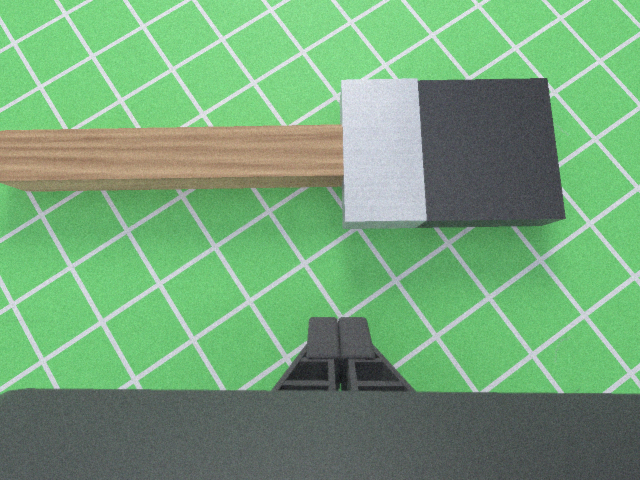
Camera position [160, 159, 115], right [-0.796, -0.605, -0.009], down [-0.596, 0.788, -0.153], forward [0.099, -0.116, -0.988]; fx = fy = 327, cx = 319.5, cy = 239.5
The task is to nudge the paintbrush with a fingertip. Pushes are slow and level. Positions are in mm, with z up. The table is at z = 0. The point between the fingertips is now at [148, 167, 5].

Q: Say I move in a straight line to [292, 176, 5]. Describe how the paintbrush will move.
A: It slides, and turns clockwise by about 15° (seen from above).

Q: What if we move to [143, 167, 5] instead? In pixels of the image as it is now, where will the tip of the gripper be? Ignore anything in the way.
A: [348, 341]

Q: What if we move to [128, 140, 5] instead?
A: [435, 304]
